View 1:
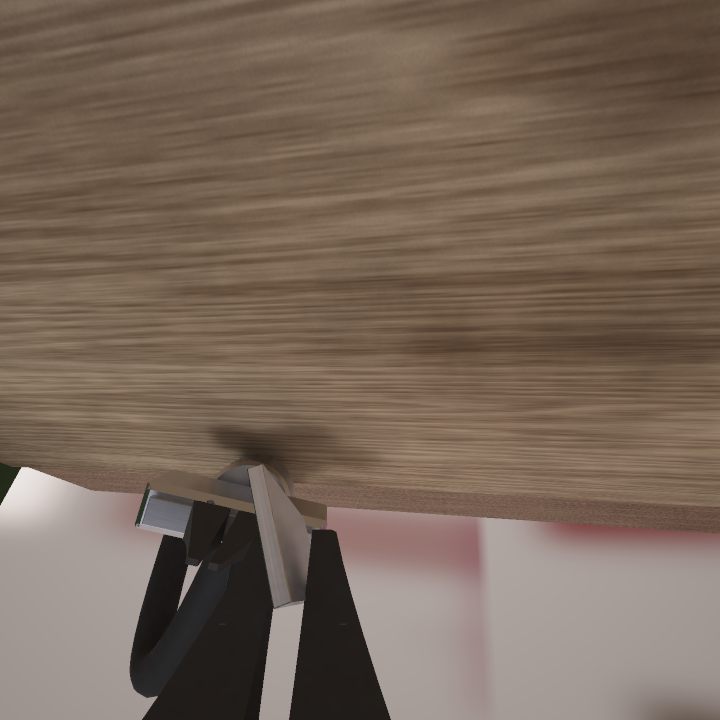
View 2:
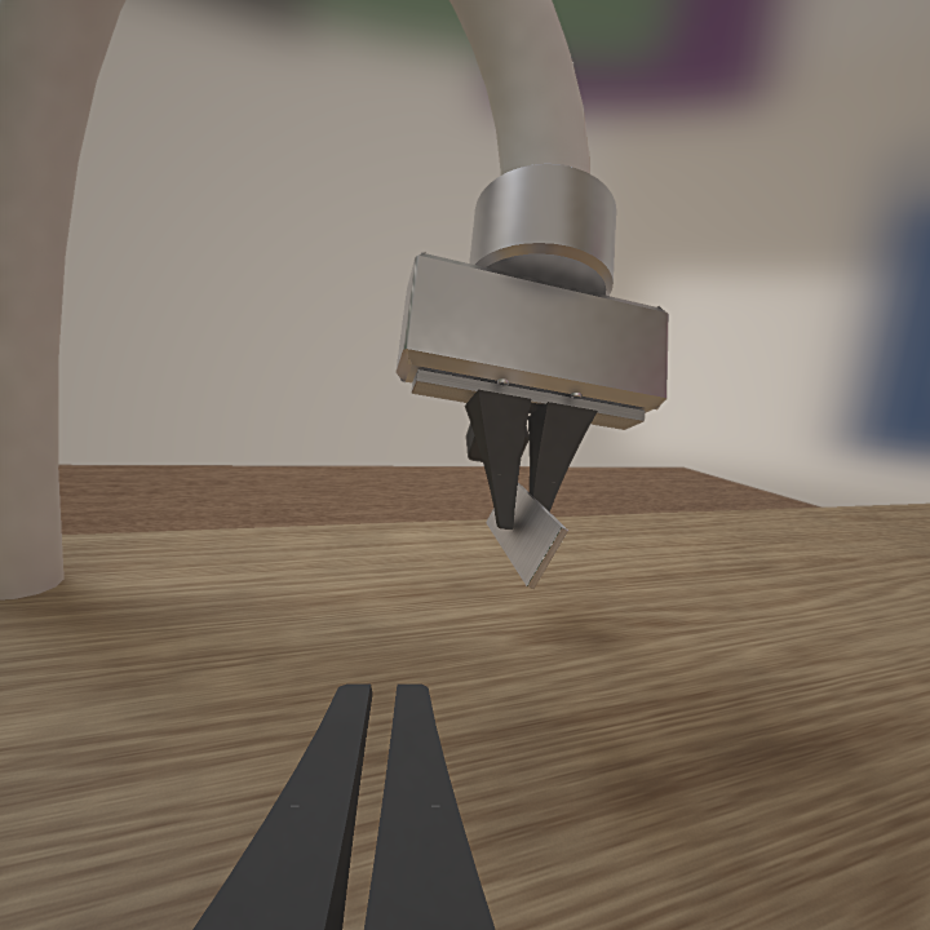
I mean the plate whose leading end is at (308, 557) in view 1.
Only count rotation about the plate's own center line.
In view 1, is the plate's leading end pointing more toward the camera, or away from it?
away
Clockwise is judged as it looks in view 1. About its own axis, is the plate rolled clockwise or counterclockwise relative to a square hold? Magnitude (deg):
counterclockwise, 18.4 degrees
